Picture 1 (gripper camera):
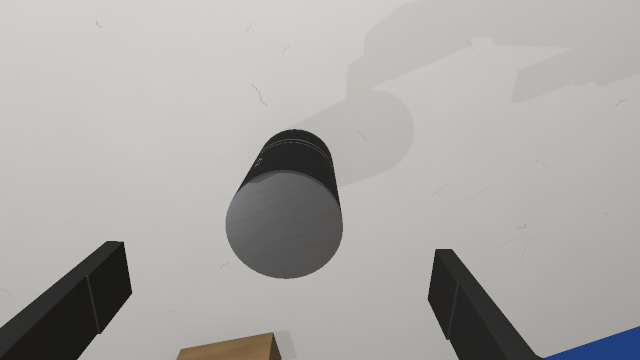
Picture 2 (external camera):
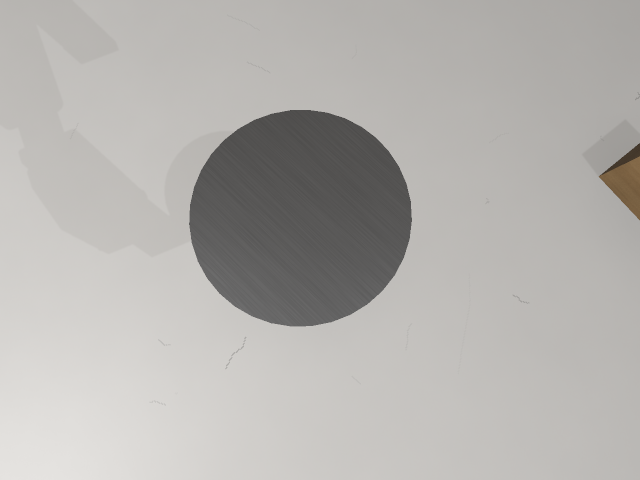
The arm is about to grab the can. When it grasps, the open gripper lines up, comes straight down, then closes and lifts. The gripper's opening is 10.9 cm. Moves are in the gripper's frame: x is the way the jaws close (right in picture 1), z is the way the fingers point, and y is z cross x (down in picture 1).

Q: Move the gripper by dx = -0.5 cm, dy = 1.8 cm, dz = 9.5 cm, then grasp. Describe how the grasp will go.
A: It's held firmly, and lifts cleanly.
